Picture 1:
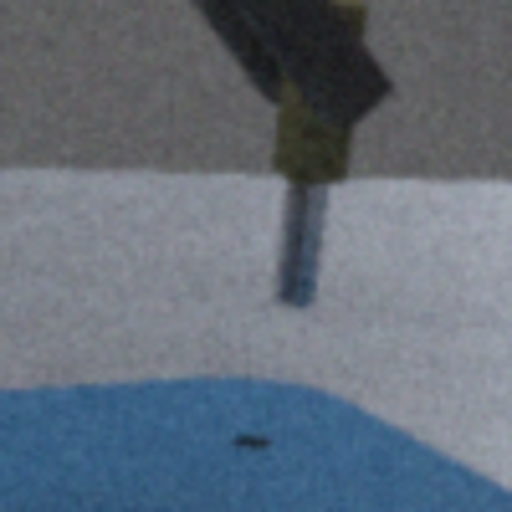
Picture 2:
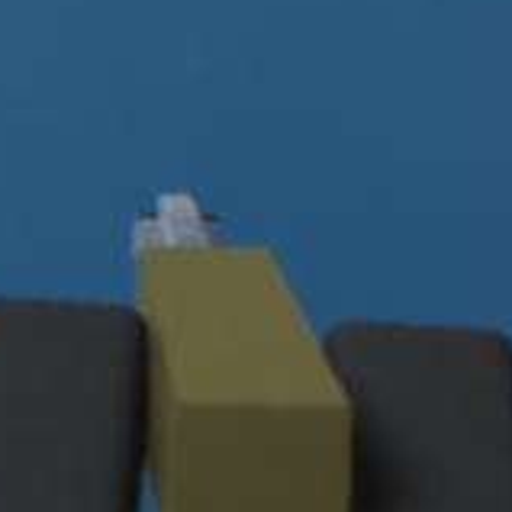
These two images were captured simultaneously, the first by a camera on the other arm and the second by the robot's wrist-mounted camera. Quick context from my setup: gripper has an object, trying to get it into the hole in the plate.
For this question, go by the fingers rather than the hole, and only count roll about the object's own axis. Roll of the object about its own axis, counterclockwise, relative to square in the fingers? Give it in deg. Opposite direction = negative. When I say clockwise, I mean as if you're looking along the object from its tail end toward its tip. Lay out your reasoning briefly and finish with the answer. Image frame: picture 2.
Across its tip, its midline runs from (134, 233) to (212, 235)
Square in the fingers, that would run from (134, 233) to (212, 235)
So it's rolled about 0°
So: 0

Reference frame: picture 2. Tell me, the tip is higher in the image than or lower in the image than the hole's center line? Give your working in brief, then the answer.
Tip at (173, 234), hole at (177, 233)
Gap along the axis ≈ 17.1 mm
Pushed straight in, it lands at (185, 170)
Its miss has a component of 62.9 px up in the image
Scale that way ≈ 14.86 px/mm
Offset = 62.9 / 14.86 = 4.2 mm
So: higher

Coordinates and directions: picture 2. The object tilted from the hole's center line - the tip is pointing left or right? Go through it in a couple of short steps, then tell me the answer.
Tip at (173, 234)
30 mm back along its center line: (237, 431)
If it were straight, that would be at (134, 429)
The difference has a component of 103.2 px right
At about 24.92 px/mm, that's 103.2 / 24.92 = 4.1 mm
Its tail end leans asin(4.1 / 30) = 8° that way, so its tip points left
So: left
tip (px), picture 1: (293, 302)
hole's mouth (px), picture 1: (251, 442)
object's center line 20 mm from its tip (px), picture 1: (312, 140)
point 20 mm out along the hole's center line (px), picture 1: (260, 279)
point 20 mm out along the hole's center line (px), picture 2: (160, 324)
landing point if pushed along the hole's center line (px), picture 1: (286, 441)

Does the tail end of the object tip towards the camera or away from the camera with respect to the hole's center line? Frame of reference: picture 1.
towards

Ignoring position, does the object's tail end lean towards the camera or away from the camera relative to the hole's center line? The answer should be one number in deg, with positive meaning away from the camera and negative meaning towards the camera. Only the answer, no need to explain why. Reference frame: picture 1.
-7
